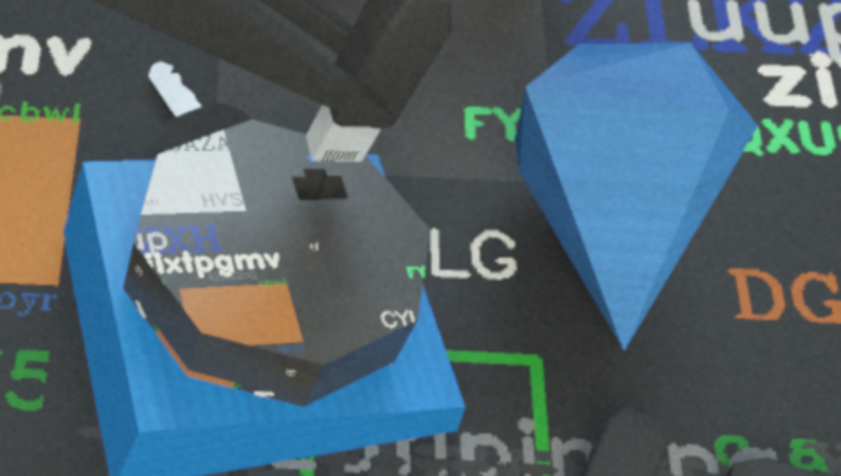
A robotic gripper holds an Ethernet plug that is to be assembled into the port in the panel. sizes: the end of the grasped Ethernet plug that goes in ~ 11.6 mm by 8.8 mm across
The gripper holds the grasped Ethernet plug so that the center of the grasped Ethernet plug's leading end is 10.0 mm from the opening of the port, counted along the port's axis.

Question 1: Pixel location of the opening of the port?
(320, 187)
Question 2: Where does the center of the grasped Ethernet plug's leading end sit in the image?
(333, 149)
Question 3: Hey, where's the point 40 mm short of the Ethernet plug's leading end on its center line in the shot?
(404, 23)
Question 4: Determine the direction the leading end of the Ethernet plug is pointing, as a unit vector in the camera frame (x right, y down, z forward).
[-0.25, 0.45, 0.86]
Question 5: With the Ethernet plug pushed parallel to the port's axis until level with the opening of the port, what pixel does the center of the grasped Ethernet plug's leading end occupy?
(321, 179)
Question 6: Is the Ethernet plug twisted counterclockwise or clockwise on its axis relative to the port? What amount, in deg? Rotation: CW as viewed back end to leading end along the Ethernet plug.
0°
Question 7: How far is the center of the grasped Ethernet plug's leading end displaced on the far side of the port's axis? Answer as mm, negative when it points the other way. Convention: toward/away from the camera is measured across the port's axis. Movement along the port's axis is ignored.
+2.4
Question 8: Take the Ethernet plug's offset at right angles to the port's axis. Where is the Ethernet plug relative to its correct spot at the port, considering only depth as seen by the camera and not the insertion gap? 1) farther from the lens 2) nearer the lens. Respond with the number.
1
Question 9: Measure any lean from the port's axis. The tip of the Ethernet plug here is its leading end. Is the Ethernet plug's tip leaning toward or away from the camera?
It's leaning away from the camera.
